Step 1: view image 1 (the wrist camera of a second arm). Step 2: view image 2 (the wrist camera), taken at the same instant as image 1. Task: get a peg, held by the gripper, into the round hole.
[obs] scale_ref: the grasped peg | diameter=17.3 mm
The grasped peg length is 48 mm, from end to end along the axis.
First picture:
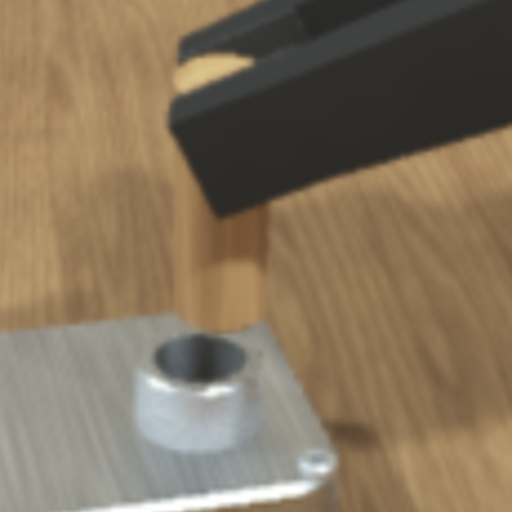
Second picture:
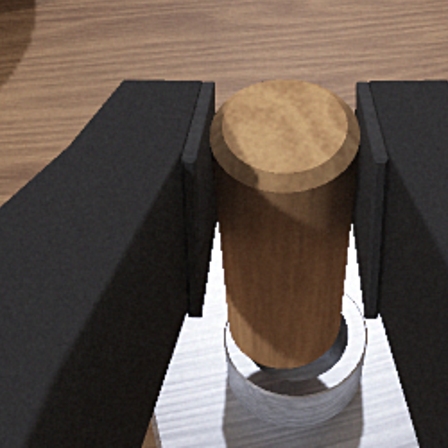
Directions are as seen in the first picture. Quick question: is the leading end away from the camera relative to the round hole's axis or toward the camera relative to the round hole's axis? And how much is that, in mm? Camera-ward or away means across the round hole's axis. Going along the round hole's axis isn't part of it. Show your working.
The first picture: leading end at (219, 314), round hole at (200, 358)
The second picture: leading end at (284, 323), round hole at (295, 334)
Let g be the gap along the axis, d the offset away from the first picture's camera, and s the offset to the right in the first picture
s ≈ 3.7 mm
In the first picture it looks 8.2 mm out along the axis: 0.86 g + 0.51 d = 8.2
In the second picture it looks -1.8 mm across the axis (right is positive): 1.0 d + 0.06 s = -1.8
Solving: g = 10.7 mm, d = -2.0 mm
Final answer: toward, 2.0 mm
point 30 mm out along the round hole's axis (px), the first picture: (200, 216)
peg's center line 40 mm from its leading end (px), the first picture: (222, 114)
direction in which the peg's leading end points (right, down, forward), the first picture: [-0.03, 0.87, 0.50]
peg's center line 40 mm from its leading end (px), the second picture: (284, 168)
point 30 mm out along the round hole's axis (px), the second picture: (298, 237)
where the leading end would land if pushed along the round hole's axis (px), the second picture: (284, 353)
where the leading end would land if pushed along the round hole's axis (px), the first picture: (219, 363)
